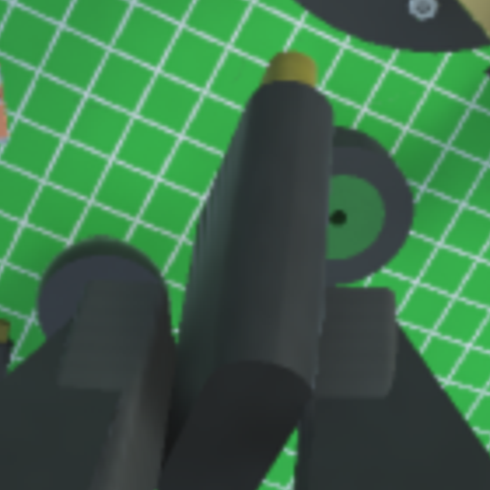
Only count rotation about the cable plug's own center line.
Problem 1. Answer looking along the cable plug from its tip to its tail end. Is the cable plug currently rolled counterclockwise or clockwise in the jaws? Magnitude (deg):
counterclockwise, 22 degrees
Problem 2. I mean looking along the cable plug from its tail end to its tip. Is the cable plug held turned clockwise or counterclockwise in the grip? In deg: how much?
clockwise, 22 degrees
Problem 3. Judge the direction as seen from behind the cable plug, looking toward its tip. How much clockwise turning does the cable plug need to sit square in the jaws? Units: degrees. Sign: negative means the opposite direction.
-22
